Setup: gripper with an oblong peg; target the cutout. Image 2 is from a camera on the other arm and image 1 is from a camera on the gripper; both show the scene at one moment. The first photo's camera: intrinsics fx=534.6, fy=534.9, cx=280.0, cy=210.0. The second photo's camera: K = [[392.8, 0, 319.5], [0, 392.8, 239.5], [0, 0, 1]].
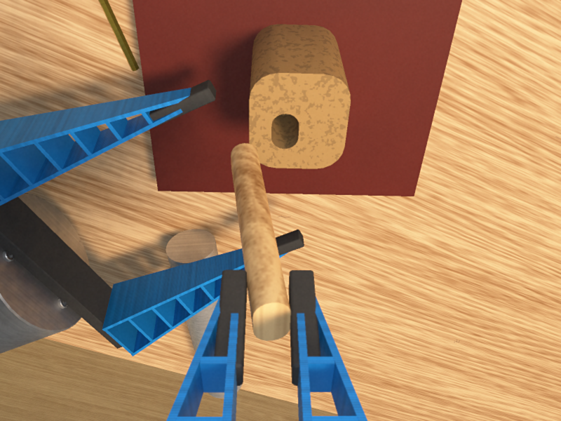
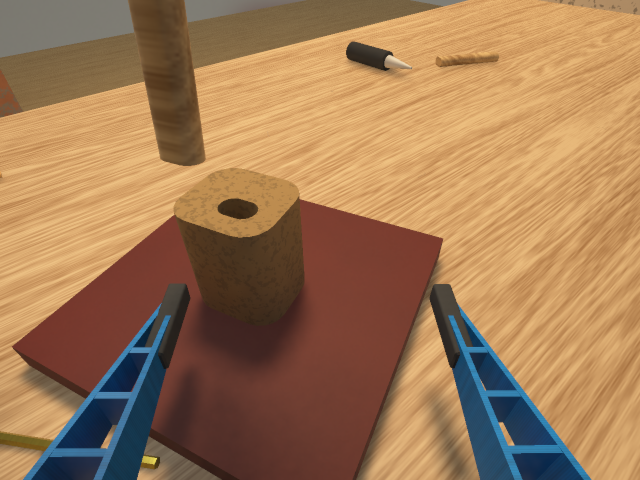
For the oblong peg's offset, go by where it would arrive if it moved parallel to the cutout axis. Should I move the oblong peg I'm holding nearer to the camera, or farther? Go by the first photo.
I should move it farther.
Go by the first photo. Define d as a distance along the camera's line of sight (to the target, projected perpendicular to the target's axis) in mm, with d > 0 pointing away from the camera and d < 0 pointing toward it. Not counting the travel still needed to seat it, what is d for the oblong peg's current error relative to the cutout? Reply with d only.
-3.9
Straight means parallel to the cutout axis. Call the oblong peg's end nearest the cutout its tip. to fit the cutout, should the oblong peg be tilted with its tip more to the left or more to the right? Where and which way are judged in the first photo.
right
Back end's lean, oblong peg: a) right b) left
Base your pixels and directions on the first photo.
a
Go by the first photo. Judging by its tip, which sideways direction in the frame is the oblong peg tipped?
Left
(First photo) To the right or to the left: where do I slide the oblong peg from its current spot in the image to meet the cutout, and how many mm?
To the right, 13.0 mm
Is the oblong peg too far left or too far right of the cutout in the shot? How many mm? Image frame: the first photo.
Left, 13.0 mm
